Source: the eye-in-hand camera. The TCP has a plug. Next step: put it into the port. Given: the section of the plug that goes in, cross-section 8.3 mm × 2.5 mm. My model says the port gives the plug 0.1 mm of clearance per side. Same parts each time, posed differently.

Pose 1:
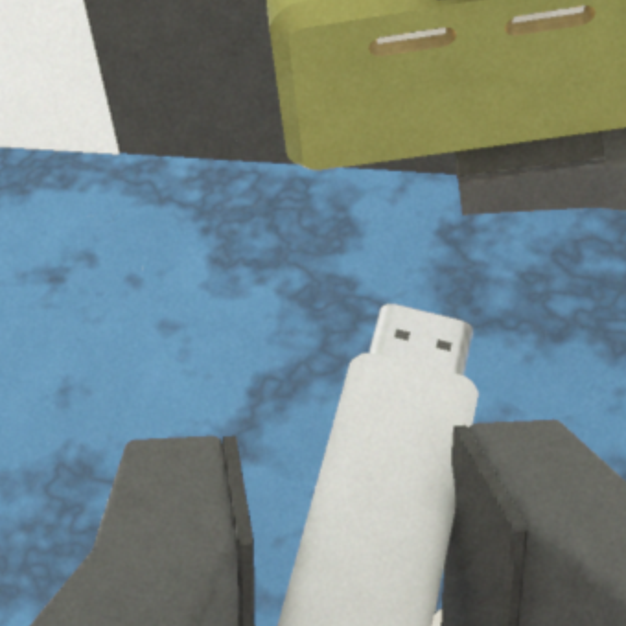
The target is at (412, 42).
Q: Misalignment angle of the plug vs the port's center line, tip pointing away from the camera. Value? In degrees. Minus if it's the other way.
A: 14
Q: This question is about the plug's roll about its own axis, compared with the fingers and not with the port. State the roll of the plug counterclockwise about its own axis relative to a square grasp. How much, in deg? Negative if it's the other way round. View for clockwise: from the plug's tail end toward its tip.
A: -2
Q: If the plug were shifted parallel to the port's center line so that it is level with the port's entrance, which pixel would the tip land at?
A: (385, 58)

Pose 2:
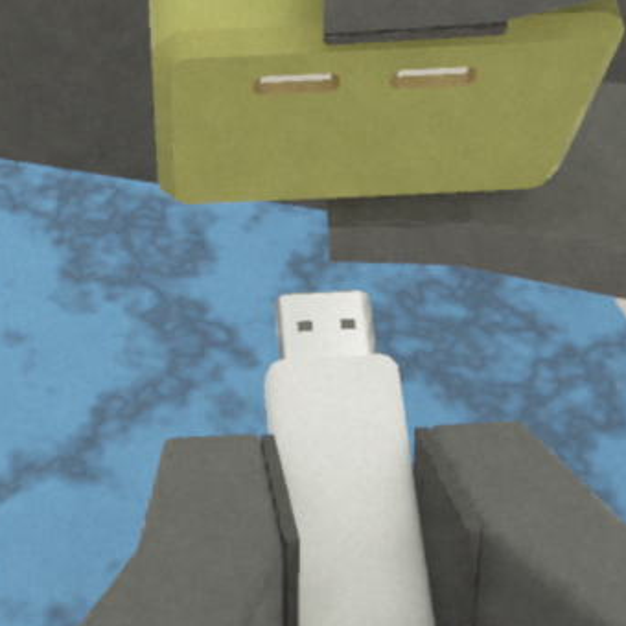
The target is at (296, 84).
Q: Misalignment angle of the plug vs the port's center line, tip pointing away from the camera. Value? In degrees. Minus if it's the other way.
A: 0
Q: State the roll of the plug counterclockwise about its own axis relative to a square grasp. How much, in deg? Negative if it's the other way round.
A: 0
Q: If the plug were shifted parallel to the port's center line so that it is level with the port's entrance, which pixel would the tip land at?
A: (296, 84)

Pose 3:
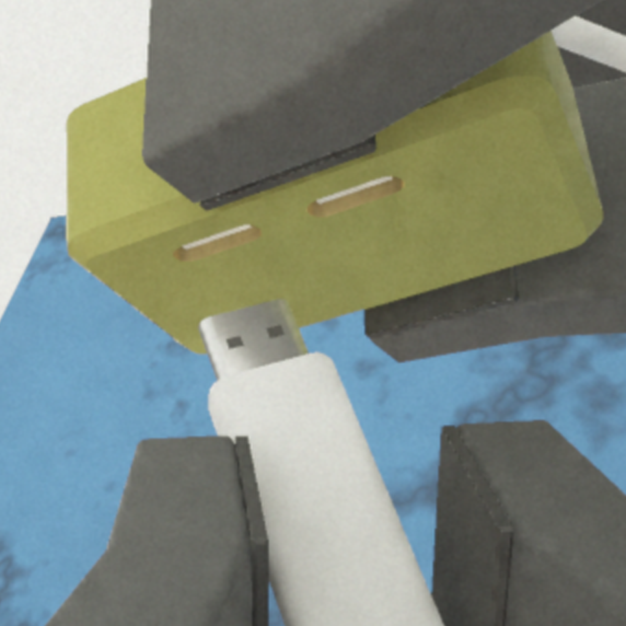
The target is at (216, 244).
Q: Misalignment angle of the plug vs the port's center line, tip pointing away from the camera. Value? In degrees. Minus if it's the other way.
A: 3
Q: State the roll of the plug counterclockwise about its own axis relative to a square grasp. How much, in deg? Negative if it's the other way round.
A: 0
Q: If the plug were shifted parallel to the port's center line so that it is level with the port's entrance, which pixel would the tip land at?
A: (237, 248)

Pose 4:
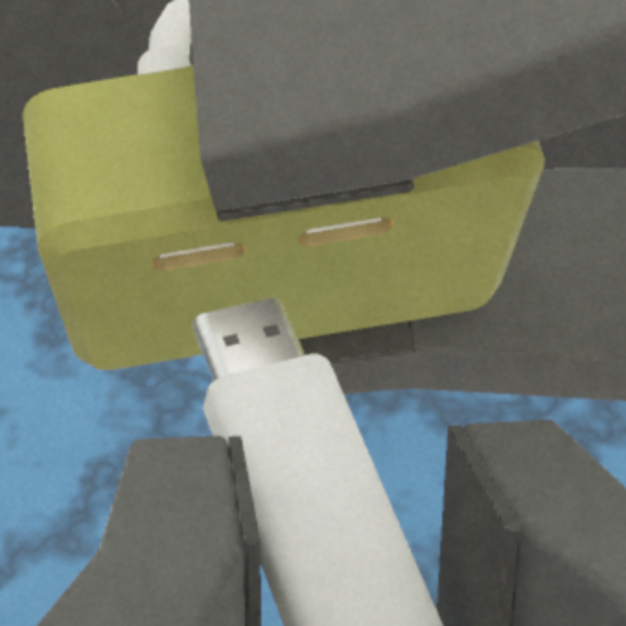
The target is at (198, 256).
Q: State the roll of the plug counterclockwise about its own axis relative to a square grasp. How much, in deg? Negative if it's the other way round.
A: -7
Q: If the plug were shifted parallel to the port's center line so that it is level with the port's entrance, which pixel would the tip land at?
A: (225, 256)

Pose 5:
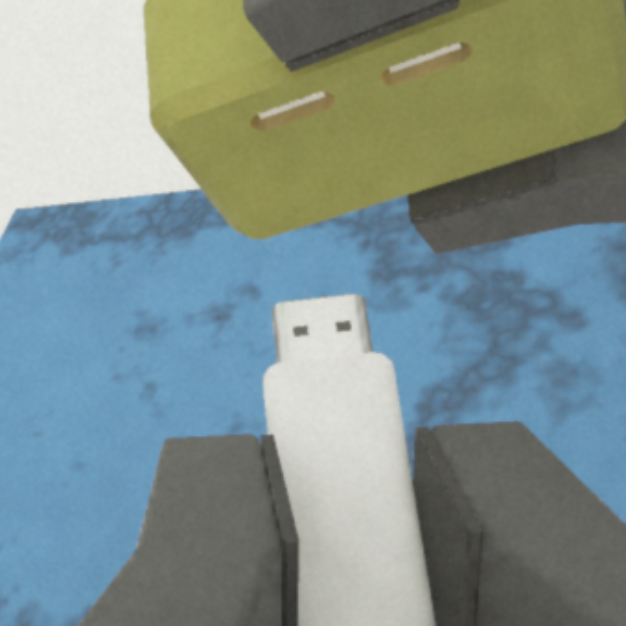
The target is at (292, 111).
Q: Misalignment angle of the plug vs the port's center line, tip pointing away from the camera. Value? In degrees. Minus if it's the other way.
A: 3
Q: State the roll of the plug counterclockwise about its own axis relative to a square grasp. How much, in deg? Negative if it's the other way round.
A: 7
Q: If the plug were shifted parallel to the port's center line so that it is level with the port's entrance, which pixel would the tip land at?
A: (292, 111)

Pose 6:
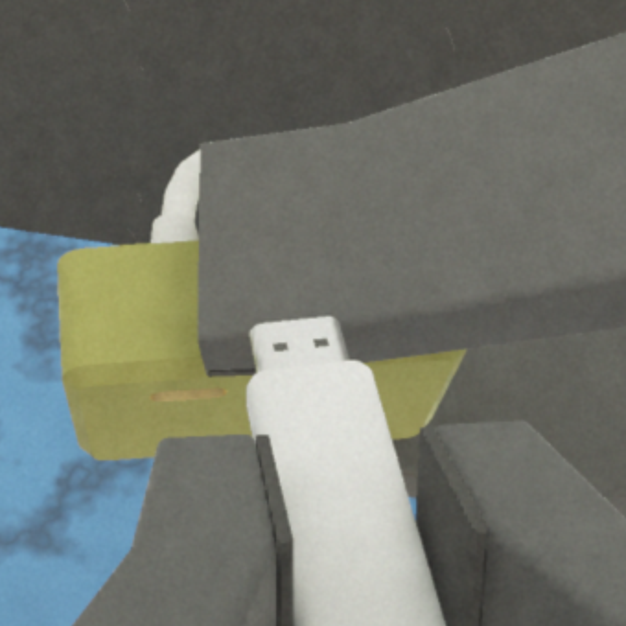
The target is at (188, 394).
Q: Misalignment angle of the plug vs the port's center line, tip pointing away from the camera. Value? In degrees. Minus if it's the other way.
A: 17
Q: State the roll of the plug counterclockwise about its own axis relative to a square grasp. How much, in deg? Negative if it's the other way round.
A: 1
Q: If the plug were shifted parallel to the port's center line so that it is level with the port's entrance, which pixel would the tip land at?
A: (289, 294)

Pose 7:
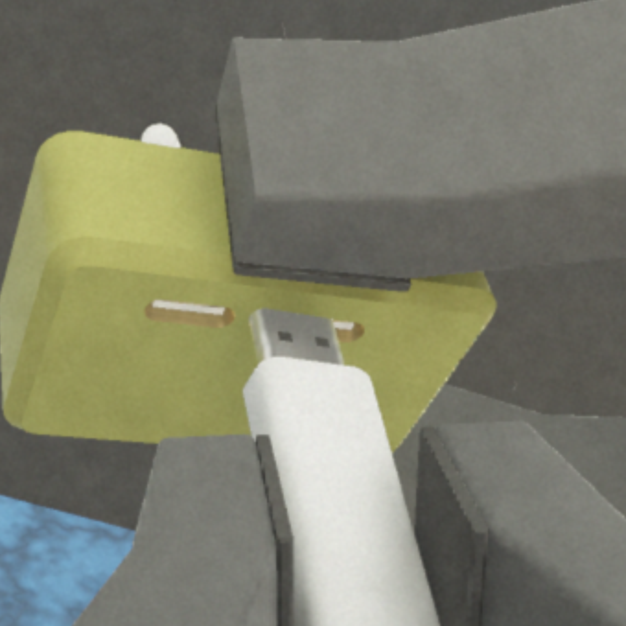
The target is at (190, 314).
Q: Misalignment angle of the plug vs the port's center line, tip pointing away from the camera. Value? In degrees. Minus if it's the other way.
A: -2
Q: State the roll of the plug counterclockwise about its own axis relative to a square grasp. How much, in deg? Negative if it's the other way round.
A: -22
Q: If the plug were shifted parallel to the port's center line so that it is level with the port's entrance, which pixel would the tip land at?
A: (288, 309)

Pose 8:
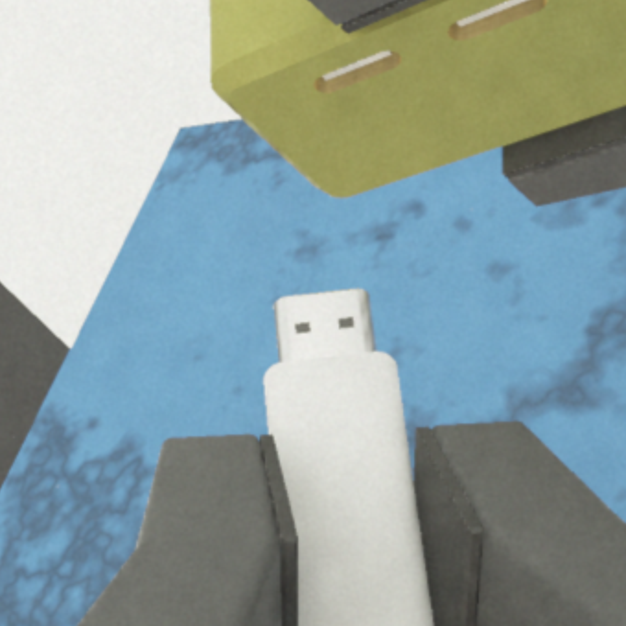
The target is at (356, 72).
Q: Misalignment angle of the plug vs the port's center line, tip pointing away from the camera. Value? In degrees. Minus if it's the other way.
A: 3
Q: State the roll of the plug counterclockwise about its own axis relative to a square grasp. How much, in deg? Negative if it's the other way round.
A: 8
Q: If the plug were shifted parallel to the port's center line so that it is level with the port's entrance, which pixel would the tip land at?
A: (310, 91)
